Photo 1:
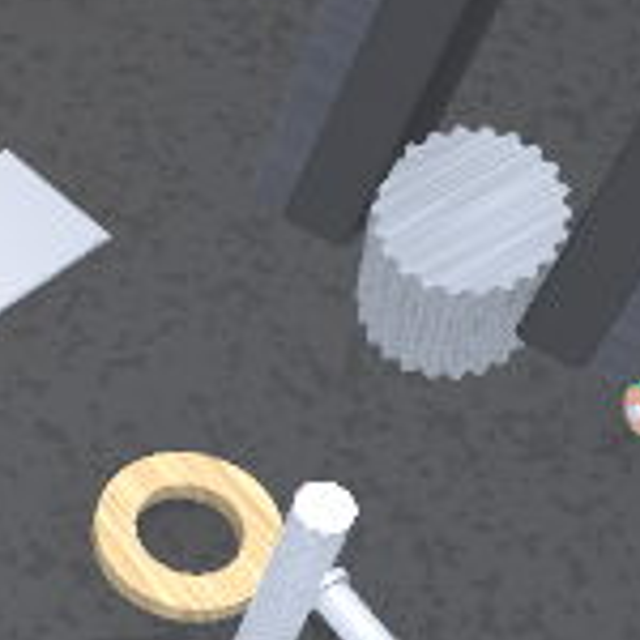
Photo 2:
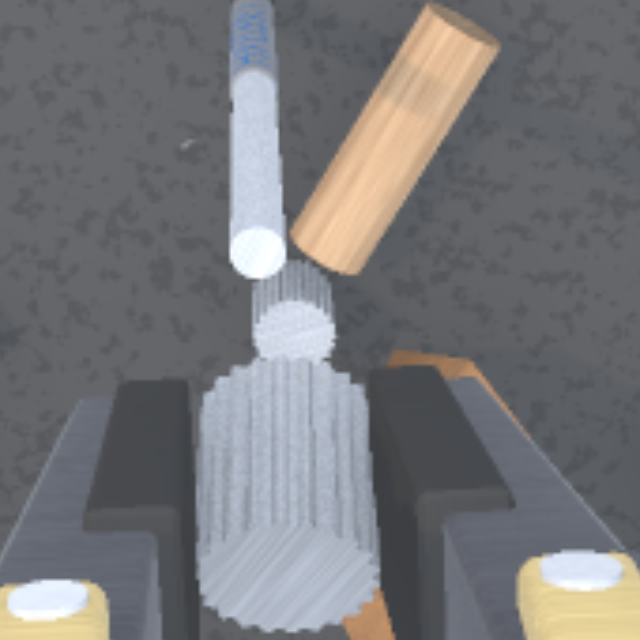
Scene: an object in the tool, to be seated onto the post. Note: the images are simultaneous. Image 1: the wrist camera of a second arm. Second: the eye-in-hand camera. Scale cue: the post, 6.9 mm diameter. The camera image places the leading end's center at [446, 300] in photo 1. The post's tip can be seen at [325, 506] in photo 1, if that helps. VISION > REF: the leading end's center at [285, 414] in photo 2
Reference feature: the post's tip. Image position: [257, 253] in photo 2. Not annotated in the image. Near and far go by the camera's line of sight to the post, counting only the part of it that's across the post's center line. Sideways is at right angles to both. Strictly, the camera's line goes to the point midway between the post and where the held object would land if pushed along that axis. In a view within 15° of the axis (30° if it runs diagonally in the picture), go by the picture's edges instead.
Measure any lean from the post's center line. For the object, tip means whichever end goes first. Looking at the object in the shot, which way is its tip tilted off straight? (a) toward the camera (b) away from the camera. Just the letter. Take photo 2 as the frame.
a
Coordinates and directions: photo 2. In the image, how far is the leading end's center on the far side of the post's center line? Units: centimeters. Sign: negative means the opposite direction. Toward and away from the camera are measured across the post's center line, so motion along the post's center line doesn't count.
-0.01
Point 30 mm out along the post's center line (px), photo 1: [396, 348]
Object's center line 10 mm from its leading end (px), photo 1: [457, 256]
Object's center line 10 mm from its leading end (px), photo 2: [285, 494]
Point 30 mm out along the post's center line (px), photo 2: [260, 369]
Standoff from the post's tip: 3.95 cm
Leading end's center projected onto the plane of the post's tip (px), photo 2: [277, 251]
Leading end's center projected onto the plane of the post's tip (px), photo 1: [344, 516]
